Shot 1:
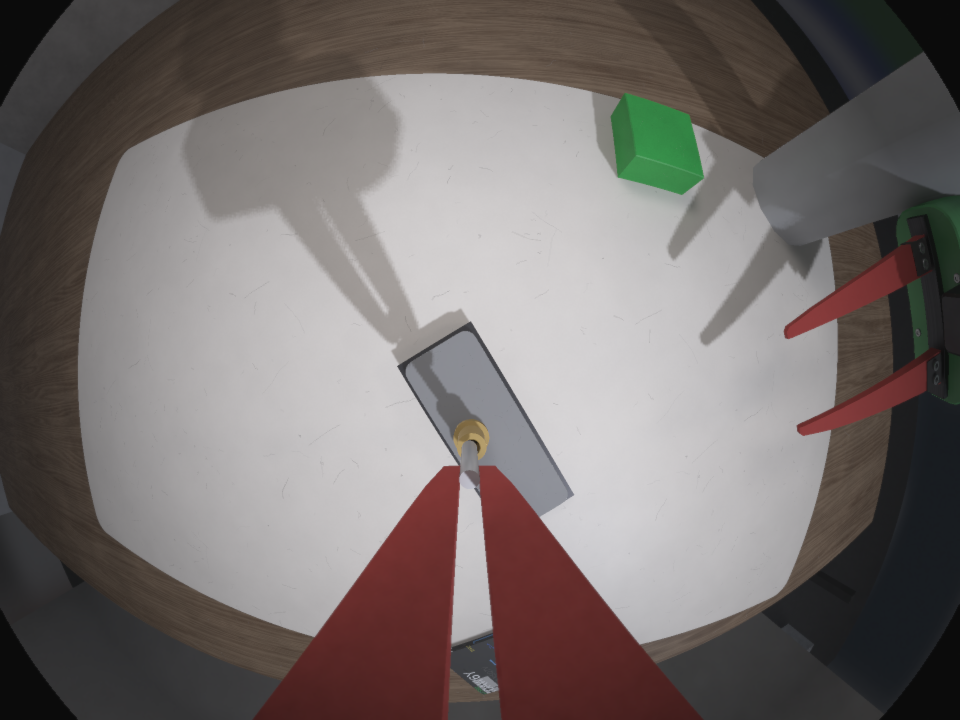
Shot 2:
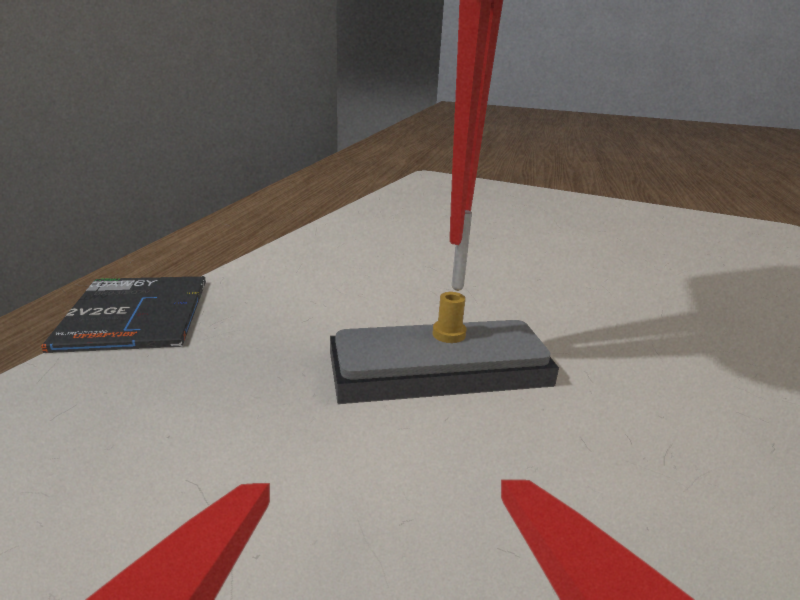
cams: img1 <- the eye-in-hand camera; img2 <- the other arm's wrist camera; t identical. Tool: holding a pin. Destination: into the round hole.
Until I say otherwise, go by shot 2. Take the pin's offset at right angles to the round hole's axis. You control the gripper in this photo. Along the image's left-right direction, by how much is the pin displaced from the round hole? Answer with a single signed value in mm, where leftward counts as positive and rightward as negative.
-1.6 mm
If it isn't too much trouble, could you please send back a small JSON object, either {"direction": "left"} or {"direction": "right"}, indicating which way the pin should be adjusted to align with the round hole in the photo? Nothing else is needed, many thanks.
{"direction": "left"}
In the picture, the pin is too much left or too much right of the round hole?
Too much right
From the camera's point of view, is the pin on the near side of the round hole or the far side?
The far side.
